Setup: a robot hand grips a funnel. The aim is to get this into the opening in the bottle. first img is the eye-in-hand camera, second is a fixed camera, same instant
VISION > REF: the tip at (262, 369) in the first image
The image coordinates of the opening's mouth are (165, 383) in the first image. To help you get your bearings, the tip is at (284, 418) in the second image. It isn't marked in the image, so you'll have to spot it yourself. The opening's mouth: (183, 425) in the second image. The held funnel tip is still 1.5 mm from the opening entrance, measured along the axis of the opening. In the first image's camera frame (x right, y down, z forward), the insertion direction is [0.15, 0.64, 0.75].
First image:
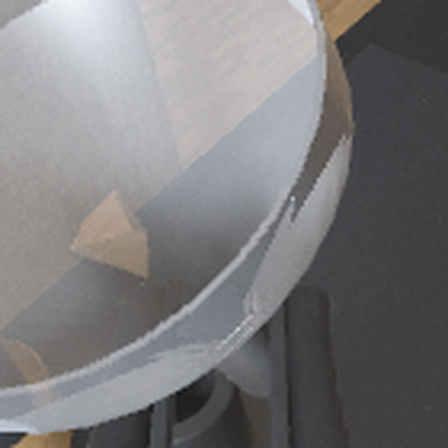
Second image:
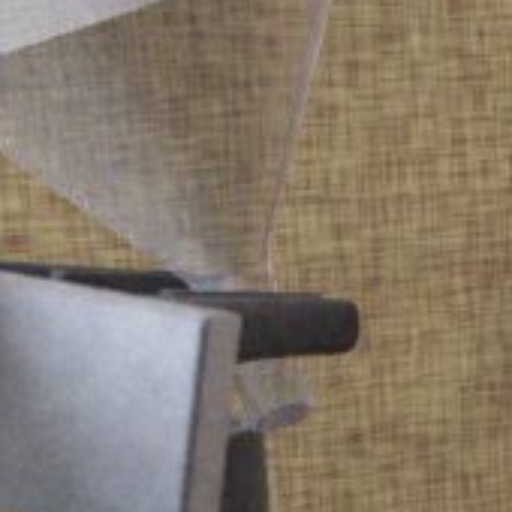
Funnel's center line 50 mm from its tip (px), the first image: (130, 221)
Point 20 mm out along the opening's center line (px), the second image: (171, 291)
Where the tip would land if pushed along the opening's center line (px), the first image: (264, 374)
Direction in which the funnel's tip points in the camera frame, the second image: [0.30, 0.87, 0.38]
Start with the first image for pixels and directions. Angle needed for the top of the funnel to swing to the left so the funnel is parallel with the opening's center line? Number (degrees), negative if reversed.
-15
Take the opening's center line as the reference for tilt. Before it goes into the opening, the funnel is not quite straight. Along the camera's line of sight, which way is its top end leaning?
Toward the camera
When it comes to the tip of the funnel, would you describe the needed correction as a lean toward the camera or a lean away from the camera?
Toward
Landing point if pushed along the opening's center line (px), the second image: (285, 429)
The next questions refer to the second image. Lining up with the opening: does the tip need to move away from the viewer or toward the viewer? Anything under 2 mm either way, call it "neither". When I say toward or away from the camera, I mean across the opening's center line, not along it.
Away
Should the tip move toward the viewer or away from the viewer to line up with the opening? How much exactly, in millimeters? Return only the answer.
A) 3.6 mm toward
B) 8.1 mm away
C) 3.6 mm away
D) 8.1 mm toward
B
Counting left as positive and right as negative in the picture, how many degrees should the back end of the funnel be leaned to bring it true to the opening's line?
-16°
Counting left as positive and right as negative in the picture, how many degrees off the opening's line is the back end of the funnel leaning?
16°
